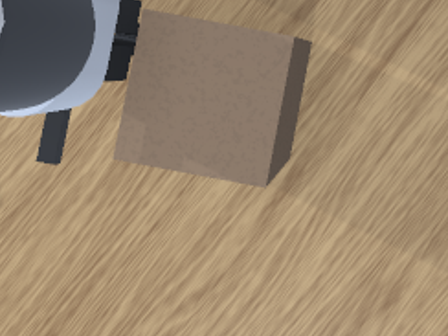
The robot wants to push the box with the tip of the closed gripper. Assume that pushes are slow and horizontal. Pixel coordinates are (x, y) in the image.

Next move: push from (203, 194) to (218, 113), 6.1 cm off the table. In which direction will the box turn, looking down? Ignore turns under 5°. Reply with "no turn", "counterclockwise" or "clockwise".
no turn
